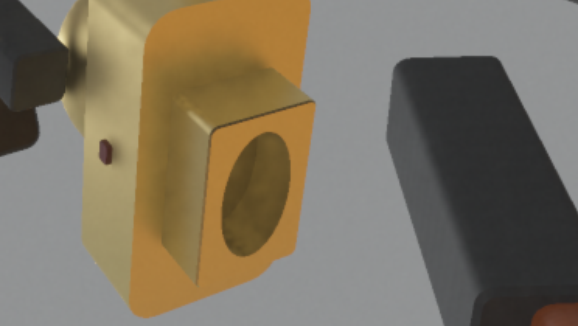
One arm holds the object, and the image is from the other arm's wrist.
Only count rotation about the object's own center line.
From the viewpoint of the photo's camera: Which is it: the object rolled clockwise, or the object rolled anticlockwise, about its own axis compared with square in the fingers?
anticlockwise
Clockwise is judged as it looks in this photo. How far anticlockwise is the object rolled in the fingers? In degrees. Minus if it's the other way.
3
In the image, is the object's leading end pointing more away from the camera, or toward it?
toward
